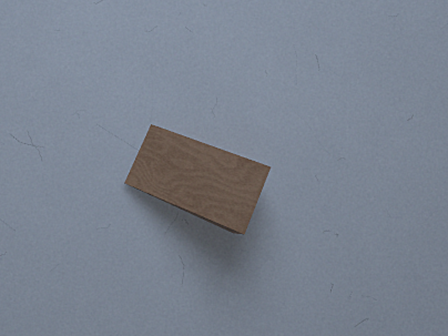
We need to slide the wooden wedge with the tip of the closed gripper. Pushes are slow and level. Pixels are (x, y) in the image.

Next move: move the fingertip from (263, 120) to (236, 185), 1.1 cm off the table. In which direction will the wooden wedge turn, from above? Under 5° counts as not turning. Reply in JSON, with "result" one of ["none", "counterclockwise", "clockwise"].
{"result": "clockwise"}
